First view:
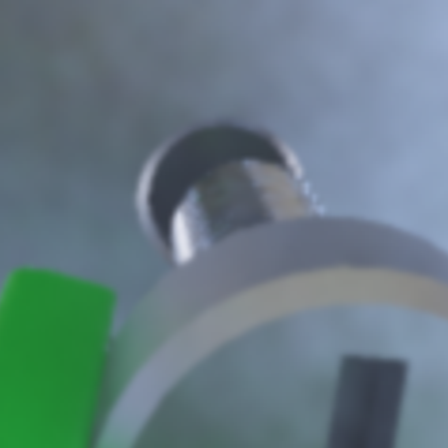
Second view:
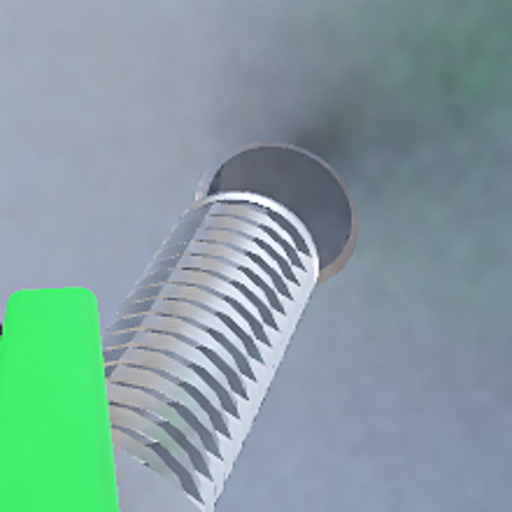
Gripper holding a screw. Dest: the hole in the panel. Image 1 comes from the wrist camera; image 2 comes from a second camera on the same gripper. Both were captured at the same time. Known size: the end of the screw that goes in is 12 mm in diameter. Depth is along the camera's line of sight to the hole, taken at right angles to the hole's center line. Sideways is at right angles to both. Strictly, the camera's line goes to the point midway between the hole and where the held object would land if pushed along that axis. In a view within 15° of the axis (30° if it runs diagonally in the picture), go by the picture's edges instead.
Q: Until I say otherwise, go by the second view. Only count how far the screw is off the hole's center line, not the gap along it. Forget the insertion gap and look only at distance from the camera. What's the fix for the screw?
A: Move it away from the camera.
